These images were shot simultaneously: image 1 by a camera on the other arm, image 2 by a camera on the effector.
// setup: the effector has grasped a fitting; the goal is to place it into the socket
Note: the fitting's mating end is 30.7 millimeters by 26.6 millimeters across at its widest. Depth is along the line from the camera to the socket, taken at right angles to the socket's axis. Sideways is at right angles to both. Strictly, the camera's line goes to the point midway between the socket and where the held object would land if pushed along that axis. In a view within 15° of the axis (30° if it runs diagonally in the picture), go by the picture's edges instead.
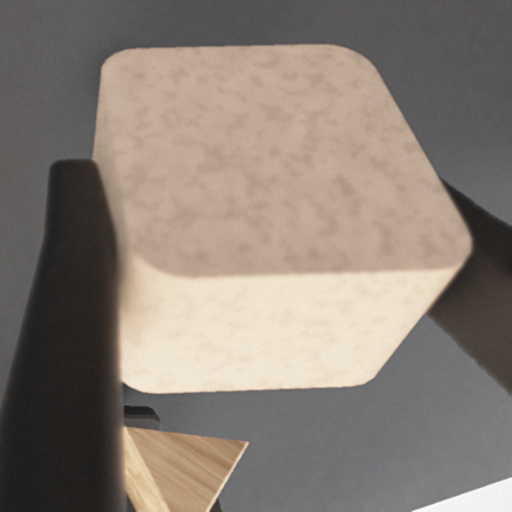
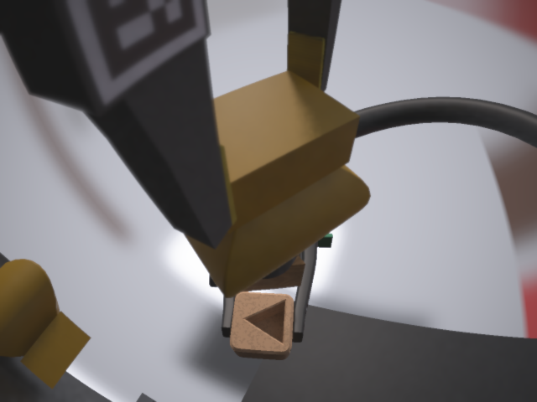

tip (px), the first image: (186, 468)
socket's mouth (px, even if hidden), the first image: (255, 279)
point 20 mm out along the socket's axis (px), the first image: (228, 341)
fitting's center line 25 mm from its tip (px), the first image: (169, 505)
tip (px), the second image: (267, 274)
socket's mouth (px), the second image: (271, 320)
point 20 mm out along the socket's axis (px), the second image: (270, 312)
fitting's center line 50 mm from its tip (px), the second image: (265, 219)
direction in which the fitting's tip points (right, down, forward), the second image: [0.03, 0.61, 0.80]
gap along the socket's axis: 64.6 mm
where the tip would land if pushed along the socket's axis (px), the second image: (269, 310)
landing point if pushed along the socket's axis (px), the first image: (255, 315)
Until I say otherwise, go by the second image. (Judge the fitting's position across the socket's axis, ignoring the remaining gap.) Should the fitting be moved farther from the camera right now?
No
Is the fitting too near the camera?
No
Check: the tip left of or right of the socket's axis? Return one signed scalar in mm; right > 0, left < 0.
-1.0
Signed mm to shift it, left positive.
-1.0 mm
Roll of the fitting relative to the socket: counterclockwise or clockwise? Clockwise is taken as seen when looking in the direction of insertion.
counterclockwise
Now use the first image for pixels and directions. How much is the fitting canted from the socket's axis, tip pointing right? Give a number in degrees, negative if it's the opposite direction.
0
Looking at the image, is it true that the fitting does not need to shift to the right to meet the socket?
Yes
